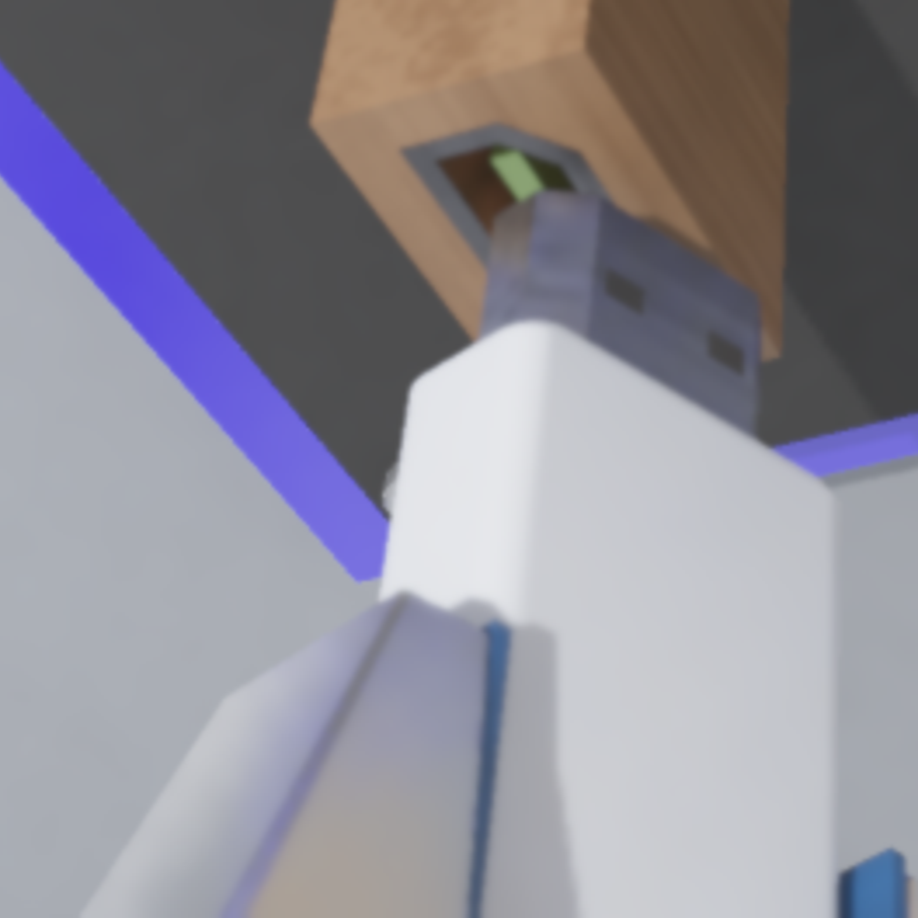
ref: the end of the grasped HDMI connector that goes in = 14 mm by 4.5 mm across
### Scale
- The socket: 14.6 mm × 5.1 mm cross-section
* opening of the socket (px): [555, 245]
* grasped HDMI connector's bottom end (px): [645, 261]
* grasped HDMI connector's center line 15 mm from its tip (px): [622, 570]
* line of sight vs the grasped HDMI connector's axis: 54°
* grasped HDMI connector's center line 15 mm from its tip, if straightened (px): [623, 558]
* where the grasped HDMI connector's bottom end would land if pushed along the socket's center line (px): [649, 217]
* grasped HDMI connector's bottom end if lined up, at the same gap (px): [551, 289]
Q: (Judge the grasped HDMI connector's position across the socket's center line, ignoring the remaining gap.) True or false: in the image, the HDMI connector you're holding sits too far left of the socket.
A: False
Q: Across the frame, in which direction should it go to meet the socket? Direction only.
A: left
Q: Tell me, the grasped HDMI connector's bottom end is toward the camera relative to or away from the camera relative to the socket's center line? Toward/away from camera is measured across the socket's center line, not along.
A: toward
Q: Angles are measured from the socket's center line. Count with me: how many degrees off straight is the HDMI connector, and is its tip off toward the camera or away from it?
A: 3 degrees, toward the camera.
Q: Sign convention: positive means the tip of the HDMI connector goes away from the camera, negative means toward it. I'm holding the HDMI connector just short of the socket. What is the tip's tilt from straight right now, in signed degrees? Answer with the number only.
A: -3
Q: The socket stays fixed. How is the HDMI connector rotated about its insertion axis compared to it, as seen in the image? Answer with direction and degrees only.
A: counterclockwise 22 degrees
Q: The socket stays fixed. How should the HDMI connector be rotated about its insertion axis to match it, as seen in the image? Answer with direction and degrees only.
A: clockwise 22 degrees
